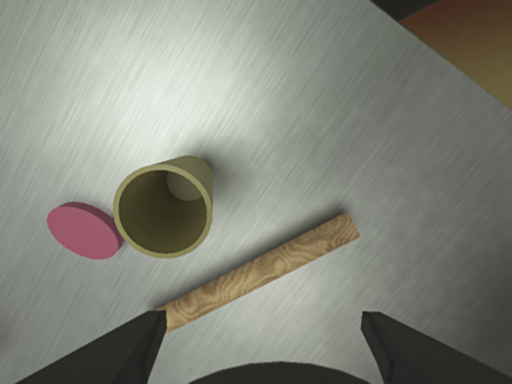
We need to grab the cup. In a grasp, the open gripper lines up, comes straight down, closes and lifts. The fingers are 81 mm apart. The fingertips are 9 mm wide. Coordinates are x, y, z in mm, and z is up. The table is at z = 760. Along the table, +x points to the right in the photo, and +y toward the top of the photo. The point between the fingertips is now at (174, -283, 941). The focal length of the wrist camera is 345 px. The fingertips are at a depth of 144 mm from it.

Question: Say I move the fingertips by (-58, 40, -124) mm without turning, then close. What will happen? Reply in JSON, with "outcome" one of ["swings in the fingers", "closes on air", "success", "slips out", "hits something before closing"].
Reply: {"outcome": "success"}

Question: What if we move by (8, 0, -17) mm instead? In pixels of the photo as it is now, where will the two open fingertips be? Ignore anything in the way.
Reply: (194, 295) and (367, 296)

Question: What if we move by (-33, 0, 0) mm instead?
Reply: (87, 319) and (282, 320)

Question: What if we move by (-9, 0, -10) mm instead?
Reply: (152, 304) and (334, 305)

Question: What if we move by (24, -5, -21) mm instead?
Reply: (228, 300) and (397, 301)

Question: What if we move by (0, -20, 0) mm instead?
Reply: (170, 359) and (357, 359)

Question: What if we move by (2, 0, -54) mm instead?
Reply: (192, 260) and (335, 261)

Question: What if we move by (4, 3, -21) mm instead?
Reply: (185, 285) and (356, 286)
